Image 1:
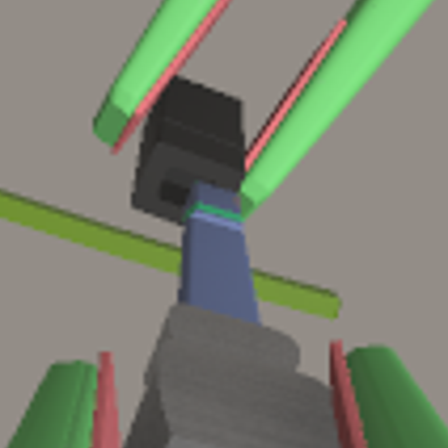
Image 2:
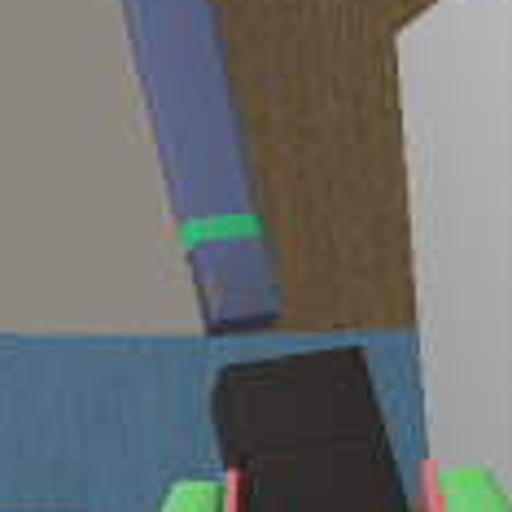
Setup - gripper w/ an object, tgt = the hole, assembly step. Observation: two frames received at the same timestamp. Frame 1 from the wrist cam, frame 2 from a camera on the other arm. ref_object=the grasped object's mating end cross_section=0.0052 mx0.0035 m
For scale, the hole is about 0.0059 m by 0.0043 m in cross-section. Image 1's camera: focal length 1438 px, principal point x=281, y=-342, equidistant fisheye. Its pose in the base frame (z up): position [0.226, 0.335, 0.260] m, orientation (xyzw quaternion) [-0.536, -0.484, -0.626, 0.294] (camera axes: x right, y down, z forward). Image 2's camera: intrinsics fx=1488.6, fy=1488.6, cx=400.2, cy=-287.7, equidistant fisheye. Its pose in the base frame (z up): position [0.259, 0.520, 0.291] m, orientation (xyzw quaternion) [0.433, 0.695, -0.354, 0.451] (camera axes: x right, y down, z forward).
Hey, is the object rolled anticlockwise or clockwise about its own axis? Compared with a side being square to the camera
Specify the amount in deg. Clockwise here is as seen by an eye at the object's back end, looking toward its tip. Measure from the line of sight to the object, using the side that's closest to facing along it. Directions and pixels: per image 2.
Unclear from this view: somewhere between 8 degrees anticlockwise and 37 degrees anticlockwise. I'd look again from closer, or from another side.
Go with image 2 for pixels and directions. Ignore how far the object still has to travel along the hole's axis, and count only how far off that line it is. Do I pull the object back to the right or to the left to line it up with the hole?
right
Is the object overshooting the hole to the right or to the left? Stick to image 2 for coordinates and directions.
left
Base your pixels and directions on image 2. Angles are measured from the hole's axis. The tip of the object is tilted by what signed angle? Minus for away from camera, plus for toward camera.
-3°
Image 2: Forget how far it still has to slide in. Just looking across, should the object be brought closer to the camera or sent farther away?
farther away
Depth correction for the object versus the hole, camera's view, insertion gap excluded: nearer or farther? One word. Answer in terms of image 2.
farther
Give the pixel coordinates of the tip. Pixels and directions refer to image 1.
x=211, y=200
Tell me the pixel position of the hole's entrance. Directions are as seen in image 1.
x=187, y=190
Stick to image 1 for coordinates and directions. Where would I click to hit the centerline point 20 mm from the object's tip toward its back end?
x=216, y=280
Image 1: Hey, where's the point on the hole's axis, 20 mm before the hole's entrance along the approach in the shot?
x=182, y=272
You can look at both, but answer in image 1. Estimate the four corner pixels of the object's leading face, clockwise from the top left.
x=193, y=179, x=240, y=193, x=229, y=222, x=183, y=208
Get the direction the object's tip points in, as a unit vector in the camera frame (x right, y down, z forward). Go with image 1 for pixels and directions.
[-0.07, 0.00, 1.00]
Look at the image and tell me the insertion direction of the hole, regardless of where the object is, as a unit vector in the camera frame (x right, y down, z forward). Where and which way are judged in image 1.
[-0.03, -0.04, 1.00]
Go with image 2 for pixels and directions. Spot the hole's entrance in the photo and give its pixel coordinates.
x=283, y=377
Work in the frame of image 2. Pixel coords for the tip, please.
x=244, y=325
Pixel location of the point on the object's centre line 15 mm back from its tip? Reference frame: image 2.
x=200, y=145
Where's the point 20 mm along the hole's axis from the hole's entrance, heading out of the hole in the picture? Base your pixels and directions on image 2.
x=225, y=143
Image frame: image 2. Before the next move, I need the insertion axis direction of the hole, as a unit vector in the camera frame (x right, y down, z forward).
[0.27, 0.69, -0.67]
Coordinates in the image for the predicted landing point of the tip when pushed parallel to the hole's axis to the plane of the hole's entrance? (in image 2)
x=256, y=374
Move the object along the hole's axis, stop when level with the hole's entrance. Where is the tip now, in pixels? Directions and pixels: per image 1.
x=212, y=186
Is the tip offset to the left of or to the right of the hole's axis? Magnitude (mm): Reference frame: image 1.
3 mm right
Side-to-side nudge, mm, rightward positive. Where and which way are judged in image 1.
-3 mm
